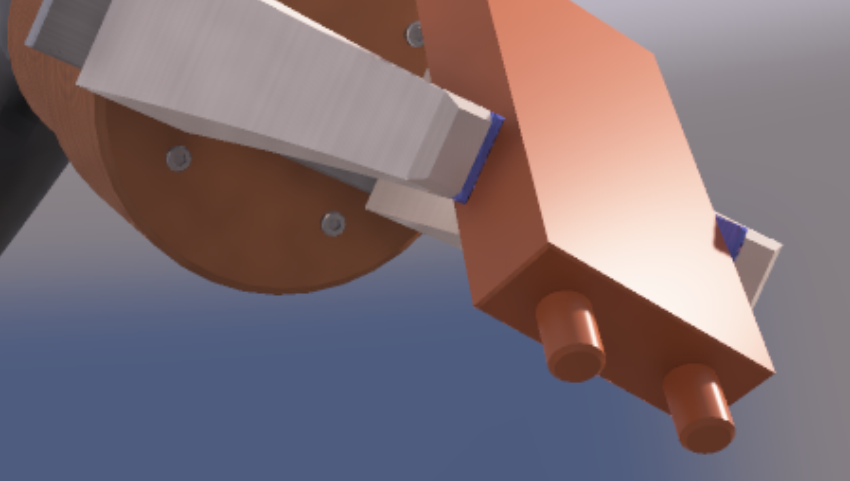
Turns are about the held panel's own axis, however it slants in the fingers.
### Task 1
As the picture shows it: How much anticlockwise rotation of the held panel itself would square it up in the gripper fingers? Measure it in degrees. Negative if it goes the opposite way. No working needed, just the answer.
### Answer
6
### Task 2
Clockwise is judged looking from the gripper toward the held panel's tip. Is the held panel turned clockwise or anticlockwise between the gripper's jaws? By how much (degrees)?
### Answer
anticlockwise, 6 deg
